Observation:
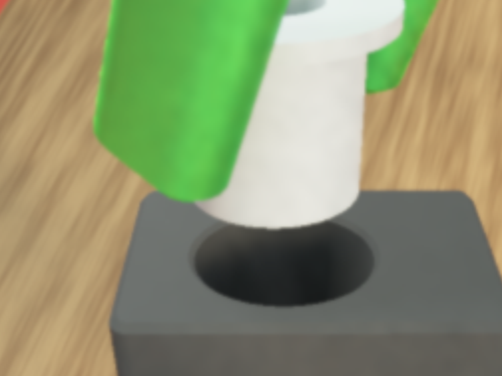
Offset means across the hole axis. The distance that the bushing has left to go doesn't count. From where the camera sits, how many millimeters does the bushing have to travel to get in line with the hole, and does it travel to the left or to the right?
1.2 mm, to the right
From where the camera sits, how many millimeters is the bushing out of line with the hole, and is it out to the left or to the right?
1.2 mm, to the left
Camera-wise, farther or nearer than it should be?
Nearer
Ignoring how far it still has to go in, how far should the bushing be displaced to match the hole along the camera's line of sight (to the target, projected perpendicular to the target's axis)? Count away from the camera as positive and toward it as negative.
+2.6 mm
